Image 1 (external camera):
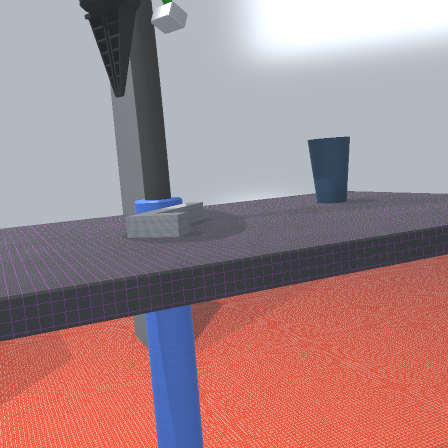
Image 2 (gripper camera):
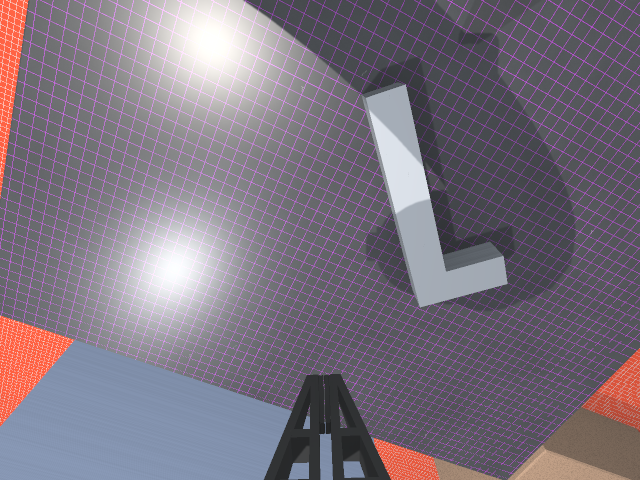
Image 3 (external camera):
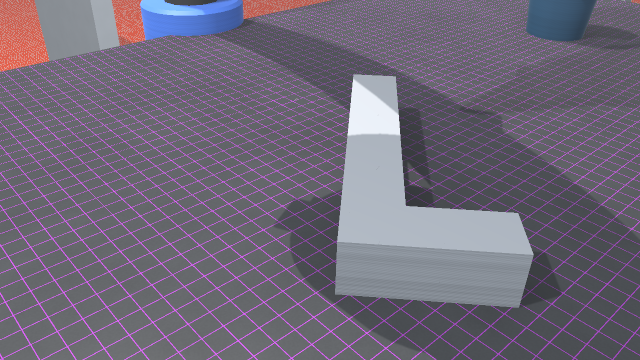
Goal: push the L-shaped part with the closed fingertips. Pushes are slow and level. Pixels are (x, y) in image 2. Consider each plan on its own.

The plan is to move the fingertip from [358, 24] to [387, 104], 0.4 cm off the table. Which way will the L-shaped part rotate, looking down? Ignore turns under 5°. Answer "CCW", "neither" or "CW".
neither

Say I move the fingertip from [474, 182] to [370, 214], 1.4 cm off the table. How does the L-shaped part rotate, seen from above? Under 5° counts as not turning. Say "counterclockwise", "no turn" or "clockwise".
counterclockwise

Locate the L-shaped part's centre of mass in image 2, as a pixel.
[423, 218]

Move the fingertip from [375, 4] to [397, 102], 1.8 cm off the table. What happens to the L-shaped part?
It slides along with almost no turn.

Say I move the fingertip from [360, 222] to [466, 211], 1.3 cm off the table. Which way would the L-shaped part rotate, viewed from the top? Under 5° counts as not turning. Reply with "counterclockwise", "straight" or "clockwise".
clockwise

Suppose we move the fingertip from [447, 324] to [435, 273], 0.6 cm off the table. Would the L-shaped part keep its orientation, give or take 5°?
Yes

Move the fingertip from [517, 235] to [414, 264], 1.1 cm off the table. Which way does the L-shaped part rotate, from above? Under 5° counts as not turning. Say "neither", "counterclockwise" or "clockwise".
clockwise

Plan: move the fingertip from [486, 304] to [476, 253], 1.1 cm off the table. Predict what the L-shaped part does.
It slides, and turns counterclockwise by about 5° (seen from above).

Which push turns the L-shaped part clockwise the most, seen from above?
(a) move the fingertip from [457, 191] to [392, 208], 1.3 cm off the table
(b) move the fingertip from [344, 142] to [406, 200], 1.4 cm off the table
(b)

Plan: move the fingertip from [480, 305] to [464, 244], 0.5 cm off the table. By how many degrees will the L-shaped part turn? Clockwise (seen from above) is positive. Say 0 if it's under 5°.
-6

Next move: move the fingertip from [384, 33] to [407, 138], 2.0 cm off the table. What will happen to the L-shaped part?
It slides along with almost no turn.

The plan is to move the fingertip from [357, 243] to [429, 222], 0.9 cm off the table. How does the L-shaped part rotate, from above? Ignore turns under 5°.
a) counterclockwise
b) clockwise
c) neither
a
